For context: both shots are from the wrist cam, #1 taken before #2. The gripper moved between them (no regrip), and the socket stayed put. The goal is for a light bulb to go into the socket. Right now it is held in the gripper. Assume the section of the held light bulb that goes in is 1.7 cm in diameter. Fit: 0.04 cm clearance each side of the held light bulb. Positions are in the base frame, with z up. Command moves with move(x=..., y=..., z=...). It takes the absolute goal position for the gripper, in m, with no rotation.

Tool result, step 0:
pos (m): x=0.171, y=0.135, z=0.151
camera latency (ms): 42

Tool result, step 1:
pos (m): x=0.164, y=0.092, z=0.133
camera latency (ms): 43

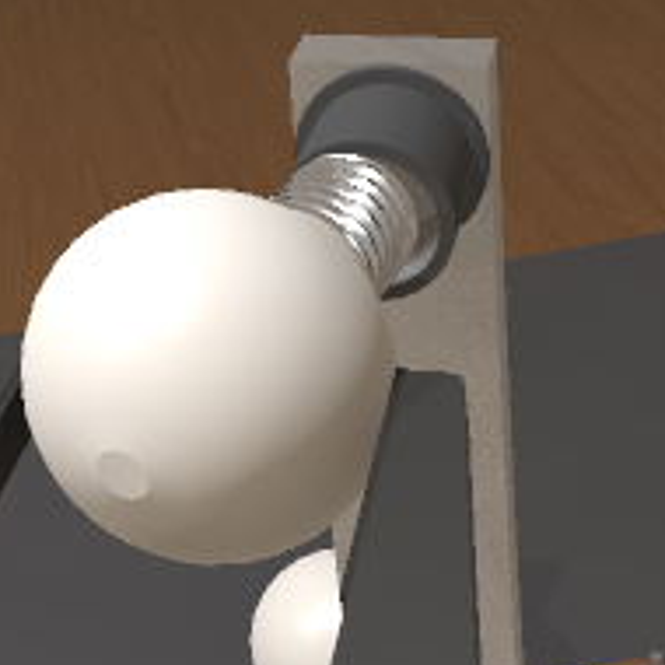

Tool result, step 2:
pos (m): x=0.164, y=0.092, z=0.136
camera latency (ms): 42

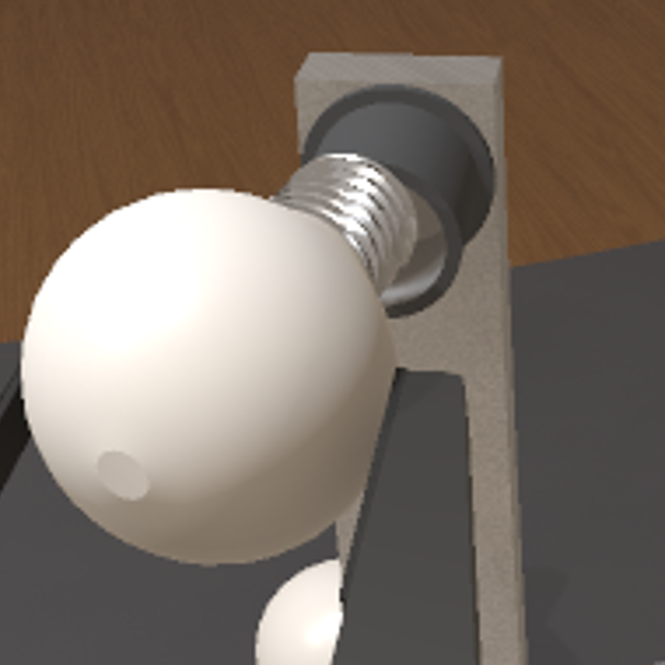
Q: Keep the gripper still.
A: move(x=0.164, y=0.092, z=0.136)
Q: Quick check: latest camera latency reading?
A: 42 ms
